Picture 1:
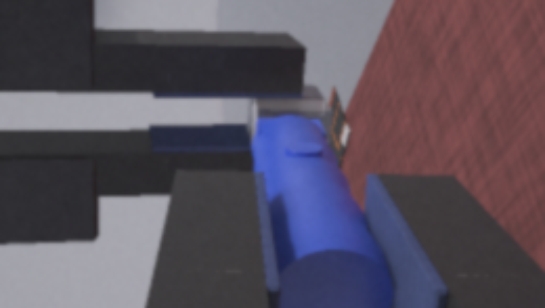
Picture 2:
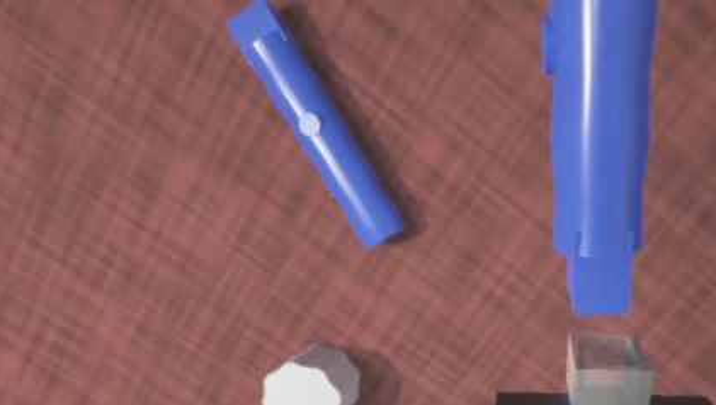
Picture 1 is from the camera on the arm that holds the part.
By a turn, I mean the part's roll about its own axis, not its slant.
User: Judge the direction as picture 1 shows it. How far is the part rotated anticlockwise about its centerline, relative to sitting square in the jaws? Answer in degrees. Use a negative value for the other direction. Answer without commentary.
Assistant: 0.0
